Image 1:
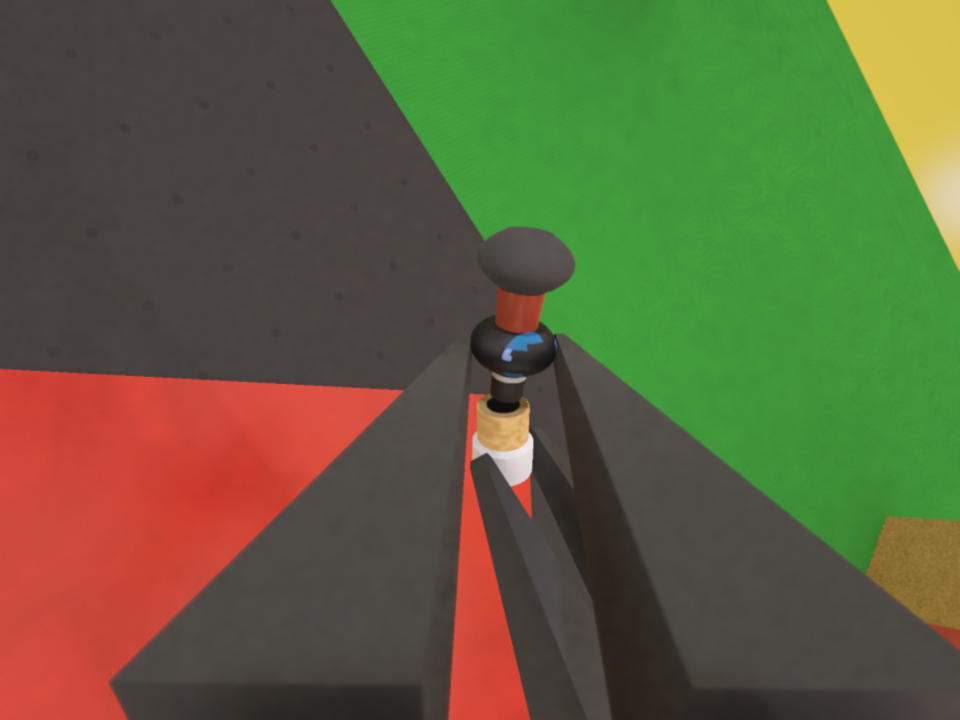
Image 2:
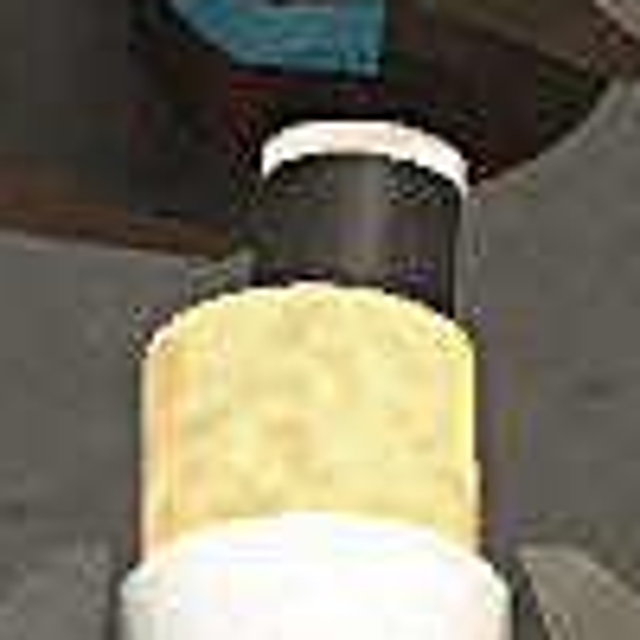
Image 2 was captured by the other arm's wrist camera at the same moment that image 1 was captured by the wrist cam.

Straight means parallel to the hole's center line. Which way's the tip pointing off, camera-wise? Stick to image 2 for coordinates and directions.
Away from the camera.
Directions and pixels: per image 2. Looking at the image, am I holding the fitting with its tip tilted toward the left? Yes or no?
Yes
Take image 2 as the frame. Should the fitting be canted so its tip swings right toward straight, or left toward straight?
Right
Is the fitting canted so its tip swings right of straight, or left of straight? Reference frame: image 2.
Left
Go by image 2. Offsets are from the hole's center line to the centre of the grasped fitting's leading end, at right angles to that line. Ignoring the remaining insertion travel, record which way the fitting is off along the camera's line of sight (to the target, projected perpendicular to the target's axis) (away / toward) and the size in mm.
Away, 1.0 mm
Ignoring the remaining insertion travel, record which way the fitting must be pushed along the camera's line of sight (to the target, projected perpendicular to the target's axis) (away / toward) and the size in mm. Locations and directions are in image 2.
Toward, 1.0 mm
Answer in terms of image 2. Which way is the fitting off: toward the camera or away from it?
Away from the camera, 1.0 mm.
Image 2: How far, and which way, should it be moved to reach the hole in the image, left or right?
2.0 mm left
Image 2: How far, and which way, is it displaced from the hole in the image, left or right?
2.0 mm right
